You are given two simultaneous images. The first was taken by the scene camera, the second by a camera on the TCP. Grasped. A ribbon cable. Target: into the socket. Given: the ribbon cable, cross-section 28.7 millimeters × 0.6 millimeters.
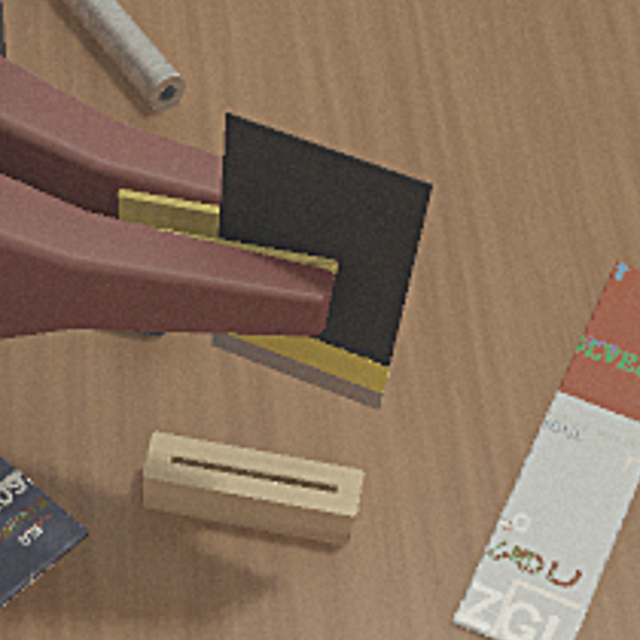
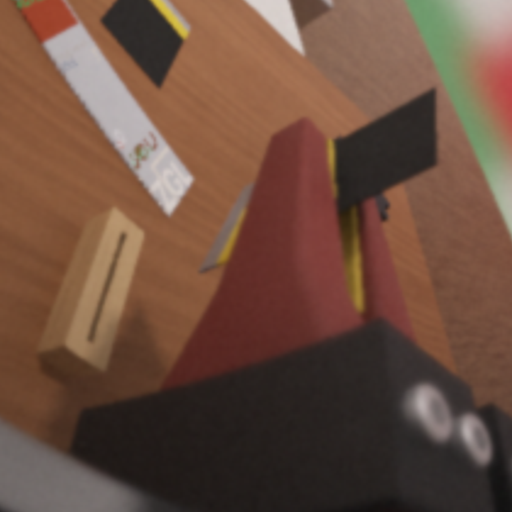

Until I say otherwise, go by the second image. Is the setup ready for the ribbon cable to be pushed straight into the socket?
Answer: Not yet. Turn the ribbon cable 14.6 degrees counterclockwise, as seen from its tail end. Move the ribbon cable 1 mm down in the image and 4 mm toward the camera. Then guide it straight in.

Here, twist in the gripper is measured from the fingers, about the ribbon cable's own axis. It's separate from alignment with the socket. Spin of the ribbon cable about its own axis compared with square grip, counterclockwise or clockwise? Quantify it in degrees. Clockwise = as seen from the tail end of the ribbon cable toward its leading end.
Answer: Clockwise, 14.6 degrees

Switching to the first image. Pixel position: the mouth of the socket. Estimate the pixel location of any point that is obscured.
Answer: [253, 473]

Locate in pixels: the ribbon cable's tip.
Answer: [294, 376]

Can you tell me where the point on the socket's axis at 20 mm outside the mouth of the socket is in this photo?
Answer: [264, 401]

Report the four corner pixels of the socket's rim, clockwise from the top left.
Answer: [172, 454], [336, 485], [335, 492], [170, 461]

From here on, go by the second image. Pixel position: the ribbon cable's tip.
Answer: [224, 226]

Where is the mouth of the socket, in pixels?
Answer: [108, 283]

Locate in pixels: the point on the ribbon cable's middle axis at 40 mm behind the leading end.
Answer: [412, 133]

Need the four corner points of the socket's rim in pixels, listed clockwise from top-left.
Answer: [122, 231], [127, 235], [93, 343], [87, 339]

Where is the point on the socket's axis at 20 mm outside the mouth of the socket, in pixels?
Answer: [177, 254]

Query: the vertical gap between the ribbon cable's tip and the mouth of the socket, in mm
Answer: 29 mm

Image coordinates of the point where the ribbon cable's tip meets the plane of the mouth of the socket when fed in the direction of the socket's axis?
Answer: [119, 273]

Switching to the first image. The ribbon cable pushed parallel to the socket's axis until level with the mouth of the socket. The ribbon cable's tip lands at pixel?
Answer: [274, 485]
